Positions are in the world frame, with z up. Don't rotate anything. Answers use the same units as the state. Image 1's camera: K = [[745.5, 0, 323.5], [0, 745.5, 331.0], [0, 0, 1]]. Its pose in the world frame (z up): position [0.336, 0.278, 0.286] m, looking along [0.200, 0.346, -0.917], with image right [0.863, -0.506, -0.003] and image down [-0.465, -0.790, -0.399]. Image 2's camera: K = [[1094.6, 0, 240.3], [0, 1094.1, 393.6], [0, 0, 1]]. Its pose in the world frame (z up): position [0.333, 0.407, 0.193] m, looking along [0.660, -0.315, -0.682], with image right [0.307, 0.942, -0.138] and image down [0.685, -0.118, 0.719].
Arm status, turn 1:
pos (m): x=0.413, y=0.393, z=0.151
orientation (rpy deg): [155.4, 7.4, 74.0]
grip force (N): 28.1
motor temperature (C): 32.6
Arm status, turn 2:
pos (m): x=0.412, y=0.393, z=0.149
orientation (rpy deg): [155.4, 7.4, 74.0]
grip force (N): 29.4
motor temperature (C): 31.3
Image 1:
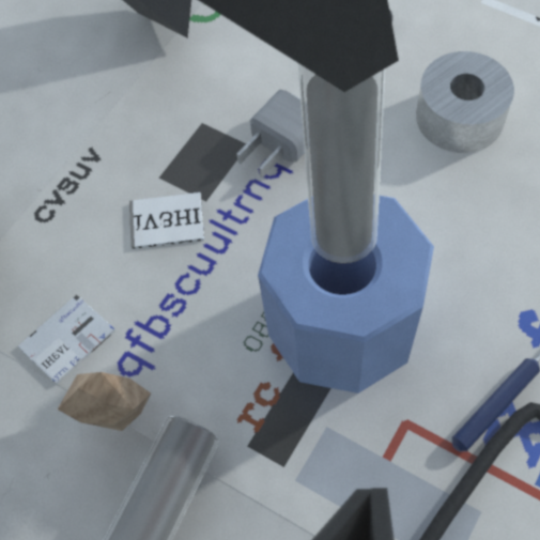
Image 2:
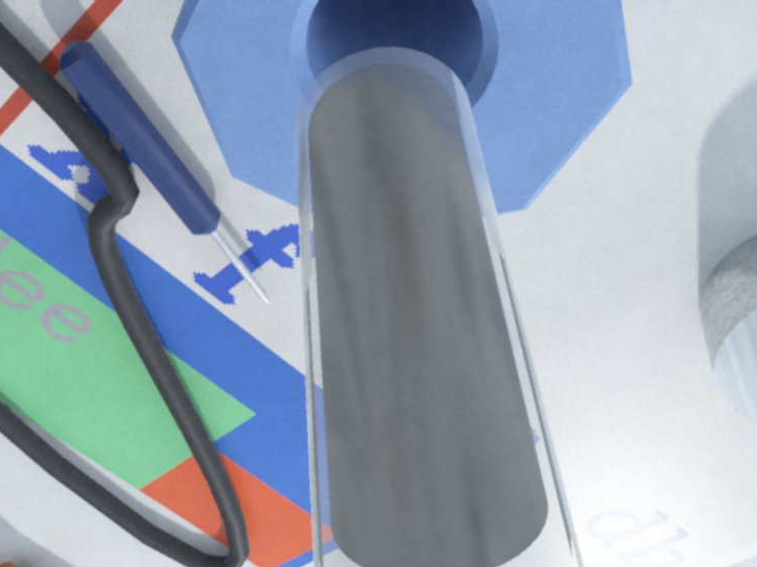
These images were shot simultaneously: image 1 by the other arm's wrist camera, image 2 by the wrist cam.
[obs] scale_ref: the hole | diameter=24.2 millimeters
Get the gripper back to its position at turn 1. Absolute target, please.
x=0.413, y=0.393, z=0.151

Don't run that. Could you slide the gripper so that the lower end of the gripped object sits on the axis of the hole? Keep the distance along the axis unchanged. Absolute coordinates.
x=0.412, y=0.394, z=0.149

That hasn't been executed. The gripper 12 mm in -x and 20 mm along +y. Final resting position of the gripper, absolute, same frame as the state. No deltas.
x=0.400, y=0.413, z=0.149
